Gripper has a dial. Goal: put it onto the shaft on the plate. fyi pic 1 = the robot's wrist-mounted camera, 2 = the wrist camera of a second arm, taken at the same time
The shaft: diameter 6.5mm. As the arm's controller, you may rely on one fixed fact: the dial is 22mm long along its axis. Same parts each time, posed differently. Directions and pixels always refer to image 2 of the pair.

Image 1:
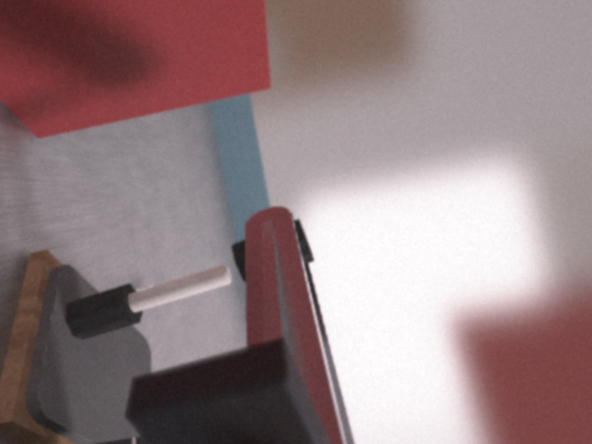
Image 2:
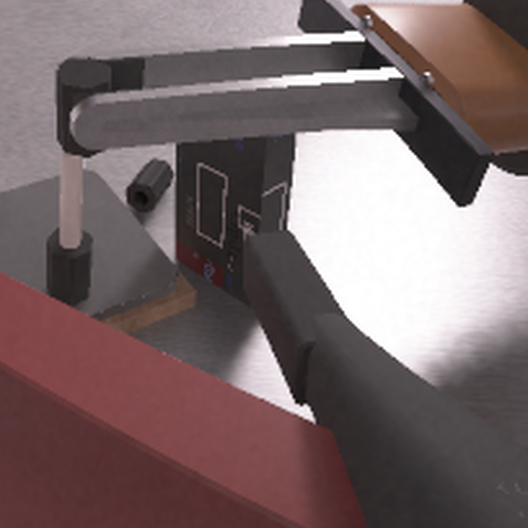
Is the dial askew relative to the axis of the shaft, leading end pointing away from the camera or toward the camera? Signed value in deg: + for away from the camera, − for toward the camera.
3

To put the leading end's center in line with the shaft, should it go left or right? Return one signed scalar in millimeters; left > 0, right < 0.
3
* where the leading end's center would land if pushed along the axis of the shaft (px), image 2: [83, 156]

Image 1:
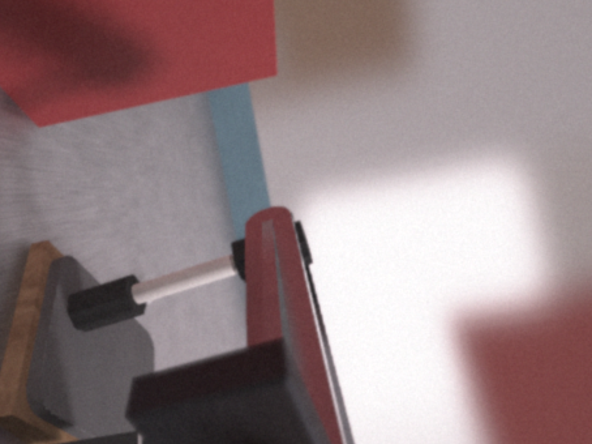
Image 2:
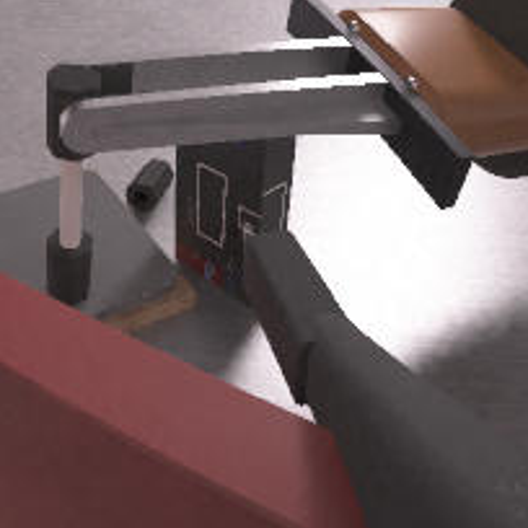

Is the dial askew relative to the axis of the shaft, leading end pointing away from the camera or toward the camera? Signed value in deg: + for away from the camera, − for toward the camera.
0

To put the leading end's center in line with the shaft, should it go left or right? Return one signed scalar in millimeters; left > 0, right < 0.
0
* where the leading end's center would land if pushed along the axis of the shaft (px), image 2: [72, 149]

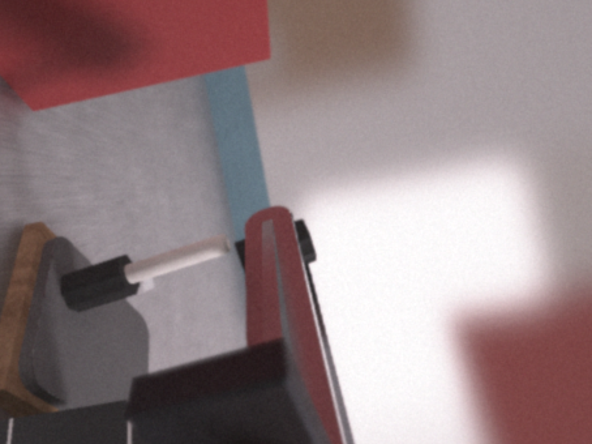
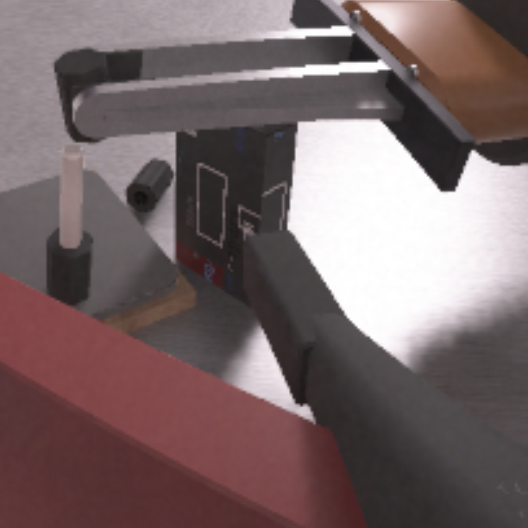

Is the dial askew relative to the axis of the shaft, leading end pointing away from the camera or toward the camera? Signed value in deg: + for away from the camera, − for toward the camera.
-2

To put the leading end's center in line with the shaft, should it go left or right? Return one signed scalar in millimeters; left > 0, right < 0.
5
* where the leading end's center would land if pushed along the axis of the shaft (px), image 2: [91, 137]

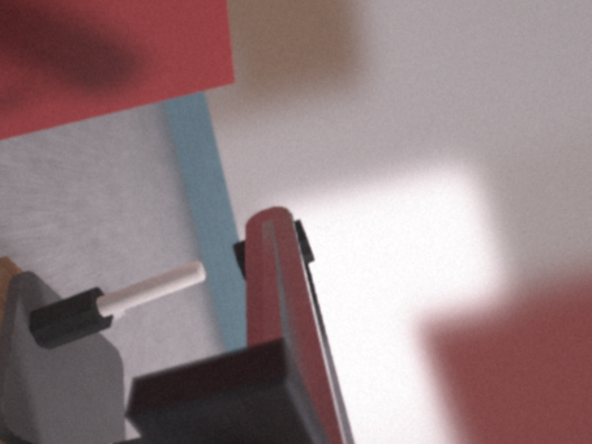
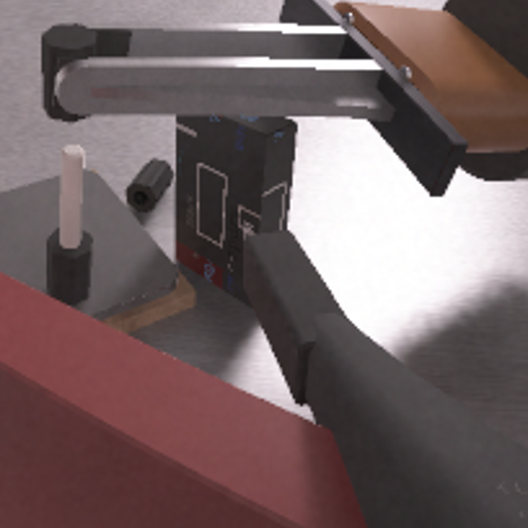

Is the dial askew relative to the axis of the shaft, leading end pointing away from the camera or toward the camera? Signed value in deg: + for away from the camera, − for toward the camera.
0

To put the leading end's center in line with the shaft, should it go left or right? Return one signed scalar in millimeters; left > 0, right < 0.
-1
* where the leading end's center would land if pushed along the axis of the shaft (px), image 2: [68, 142]

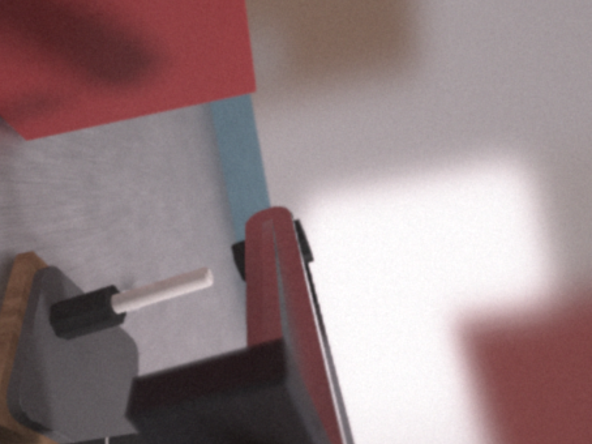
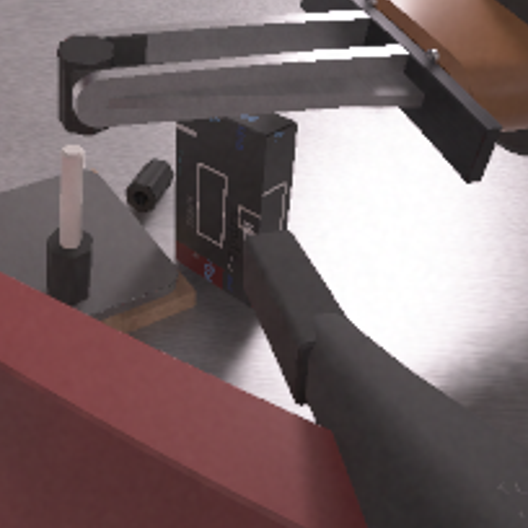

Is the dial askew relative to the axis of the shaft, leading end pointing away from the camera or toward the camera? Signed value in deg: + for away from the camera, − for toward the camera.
3

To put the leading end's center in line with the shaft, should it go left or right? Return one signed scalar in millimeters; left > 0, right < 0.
3
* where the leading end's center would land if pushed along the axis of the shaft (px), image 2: [84, 154]
